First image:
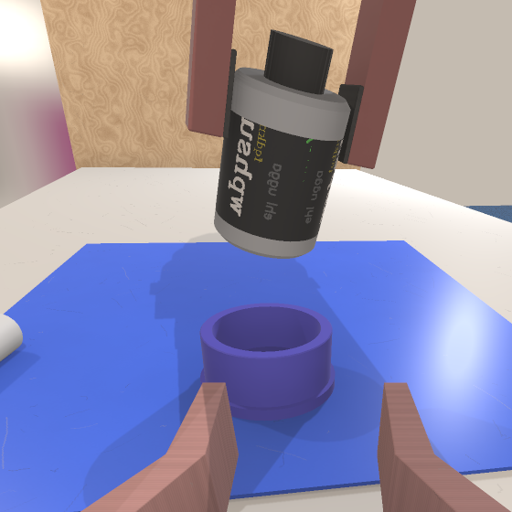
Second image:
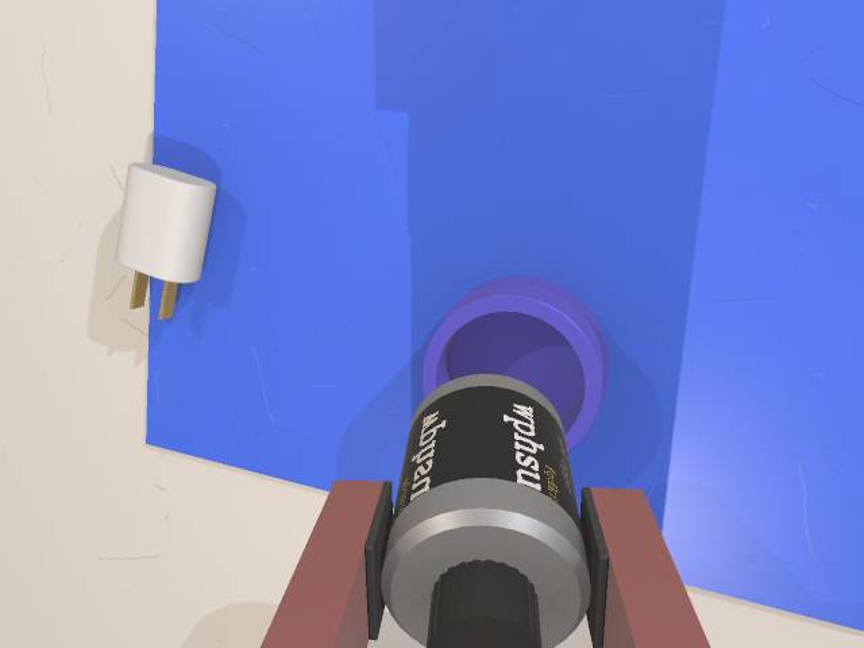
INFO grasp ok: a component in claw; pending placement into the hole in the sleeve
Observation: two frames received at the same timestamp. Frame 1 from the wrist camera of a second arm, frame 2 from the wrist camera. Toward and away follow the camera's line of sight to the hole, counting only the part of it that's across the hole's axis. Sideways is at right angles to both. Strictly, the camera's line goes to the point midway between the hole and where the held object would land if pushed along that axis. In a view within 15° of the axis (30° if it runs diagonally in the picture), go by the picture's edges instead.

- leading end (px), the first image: [265, 236]
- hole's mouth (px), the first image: [267, 326]
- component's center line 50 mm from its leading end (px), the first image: [292, 90]
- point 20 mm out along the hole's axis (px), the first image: [265, 281]
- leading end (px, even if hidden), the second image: [486, 436]
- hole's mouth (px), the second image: [508, 384]
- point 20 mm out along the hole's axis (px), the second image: [497, 406]
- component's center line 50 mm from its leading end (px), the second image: [484, 592]
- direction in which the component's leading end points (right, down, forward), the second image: [0.08, -0.42, 0.90]
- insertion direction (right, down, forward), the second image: [0.26, -0.21, 0.94]
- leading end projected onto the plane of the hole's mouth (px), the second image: [508, 390]
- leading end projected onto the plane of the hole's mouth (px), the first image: [268, 328]
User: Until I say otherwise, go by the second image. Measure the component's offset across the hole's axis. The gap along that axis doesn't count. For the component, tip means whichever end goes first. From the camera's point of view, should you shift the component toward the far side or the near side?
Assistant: The near side
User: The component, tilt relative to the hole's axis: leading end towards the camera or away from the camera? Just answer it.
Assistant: towards
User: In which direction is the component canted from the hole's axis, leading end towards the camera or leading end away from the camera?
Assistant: towards
